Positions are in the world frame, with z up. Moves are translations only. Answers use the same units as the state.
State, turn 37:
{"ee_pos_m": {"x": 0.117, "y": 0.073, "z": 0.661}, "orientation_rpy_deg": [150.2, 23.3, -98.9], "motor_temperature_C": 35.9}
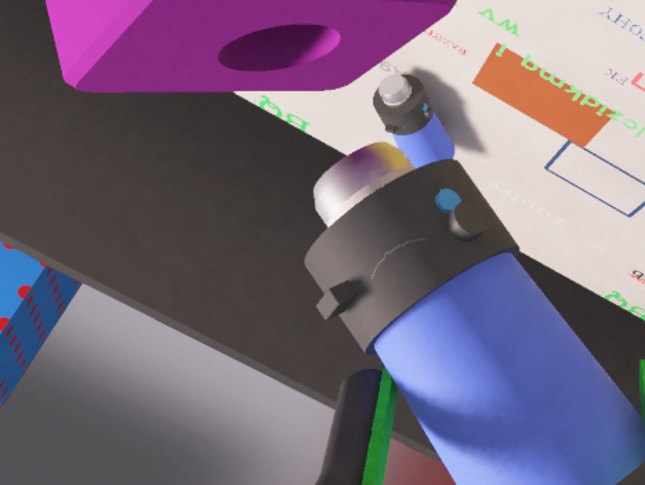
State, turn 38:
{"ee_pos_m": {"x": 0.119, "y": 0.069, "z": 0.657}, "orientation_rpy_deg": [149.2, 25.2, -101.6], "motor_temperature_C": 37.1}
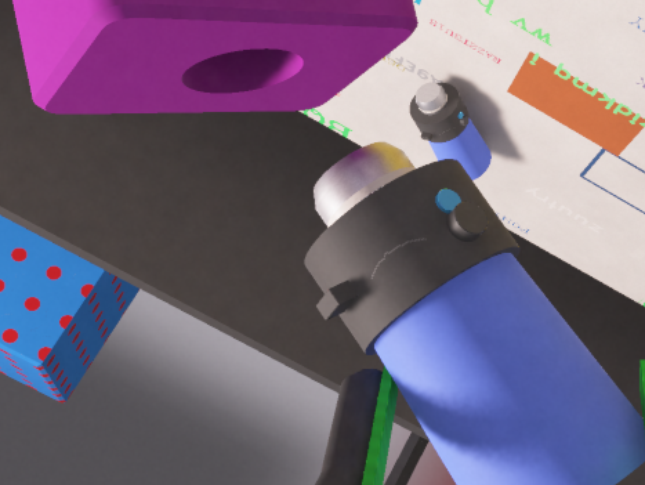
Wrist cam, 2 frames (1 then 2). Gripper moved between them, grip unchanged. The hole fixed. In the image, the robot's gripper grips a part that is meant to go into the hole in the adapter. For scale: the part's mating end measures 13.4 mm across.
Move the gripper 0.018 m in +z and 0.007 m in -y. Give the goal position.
{"x": 0.119, "y": 0.062, "z": 0.675}

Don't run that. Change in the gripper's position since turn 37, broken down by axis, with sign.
{"x": 0.002, "y": -0.004, "z": -0.004}
